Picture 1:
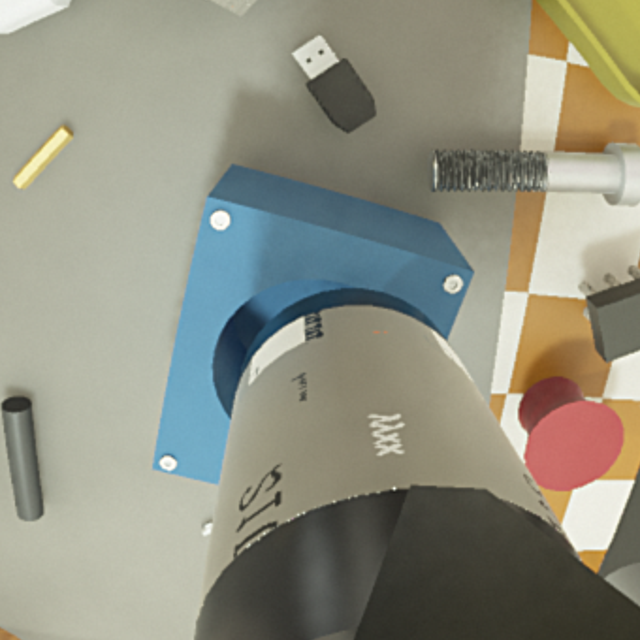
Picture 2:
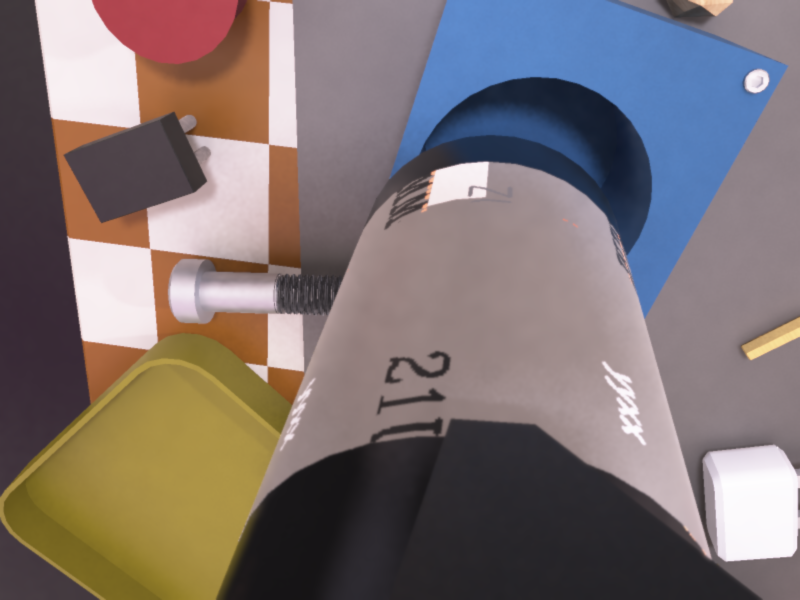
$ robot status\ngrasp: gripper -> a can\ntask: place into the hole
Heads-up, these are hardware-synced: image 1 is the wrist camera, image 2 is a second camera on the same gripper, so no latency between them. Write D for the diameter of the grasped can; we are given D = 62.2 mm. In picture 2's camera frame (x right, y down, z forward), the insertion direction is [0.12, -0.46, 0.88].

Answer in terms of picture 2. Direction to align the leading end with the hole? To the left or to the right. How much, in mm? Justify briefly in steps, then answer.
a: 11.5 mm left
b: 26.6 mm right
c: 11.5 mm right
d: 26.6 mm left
Leading end at x=488, y=253, hole at x=528, y=199
Gap along the axis ≈ 23.8 mm
Pushed straight in, it lands at x=488, y=219
Its miss has a component of 42.2 px to the left
Scale that way ≈ 3.68 px/mm
Offset = 42.2 / 3.68 = 11.5 mm
So: c
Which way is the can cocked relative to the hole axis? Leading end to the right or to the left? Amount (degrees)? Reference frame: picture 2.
2° right
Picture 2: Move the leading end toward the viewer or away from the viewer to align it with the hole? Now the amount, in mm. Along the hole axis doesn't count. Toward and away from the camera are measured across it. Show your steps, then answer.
Picture 2: leading end at x=488, y=253, hole at x=528, y=199
Picture 1: leading end at x=348, y=392, hole at x=312, y=374
Let g be the gap along the axis, d the offset away from picture 2's camera, and s the offset to the right in picture 2
s ≈ -11.5 mm
In picture 2 it looks 11.4 mm out along the axis: 0.33 g + 0.94 d + 0.08 s = 11.4
In picture 1 it looks 5.1 mm out along the axis: 0.46 g - 0.87 d + 0.17 s = 5.1
Solving: g = 24.1 mm, d = 4.6 mm
So: 4.6 mm toward
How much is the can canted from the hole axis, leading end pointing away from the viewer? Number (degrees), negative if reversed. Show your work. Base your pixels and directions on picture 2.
If it were straight, the can would be seen about 23° from end-on
It's seen about 28° from end-on
Its tail end leans 28 - 23 = 5° away from the viewer, so its leading end points toward the viewer
So: -5
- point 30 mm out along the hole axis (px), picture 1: x=312, y=424
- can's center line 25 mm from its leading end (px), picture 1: x=356, y=433
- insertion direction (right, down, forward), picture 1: [-0.06, -0.47, 0.88]
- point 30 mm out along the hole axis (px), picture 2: x=535, y=241
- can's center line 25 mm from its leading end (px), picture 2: x=485, y=308
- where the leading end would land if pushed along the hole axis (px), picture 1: x=345, y=355
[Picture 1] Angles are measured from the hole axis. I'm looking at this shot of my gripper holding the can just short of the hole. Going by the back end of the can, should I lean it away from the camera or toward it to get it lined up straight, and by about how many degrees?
Away from the camera, 5°
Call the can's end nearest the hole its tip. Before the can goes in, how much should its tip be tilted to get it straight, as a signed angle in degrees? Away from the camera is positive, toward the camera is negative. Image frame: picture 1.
-5°
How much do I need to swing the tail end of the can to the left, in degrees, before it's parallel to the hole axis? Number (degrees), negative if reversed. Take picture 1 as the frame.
2
